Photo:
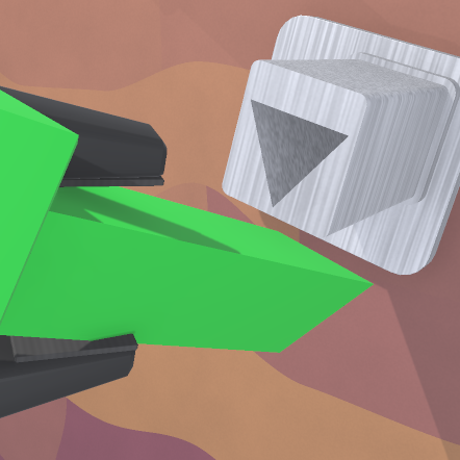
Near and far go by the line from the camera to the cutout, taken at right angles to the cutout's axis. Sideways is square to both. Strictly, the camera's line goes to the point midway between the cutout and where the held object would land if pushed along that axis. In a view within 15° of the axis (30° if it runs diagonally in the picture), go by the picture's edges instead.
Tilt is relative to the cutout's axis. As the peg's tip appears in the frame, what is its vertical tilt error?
Tip tilted down
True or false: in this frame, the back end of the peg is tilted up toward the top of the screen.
True
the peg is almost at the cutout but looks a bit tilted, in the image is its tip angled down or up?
its tip is angled down.
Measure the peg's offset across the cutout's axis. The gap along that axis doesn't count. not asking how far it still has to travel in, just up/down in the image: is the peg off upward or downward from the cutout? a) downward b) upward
a
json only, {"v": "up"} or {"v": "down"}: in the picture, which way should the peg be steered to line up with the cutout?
{"v": "up"}
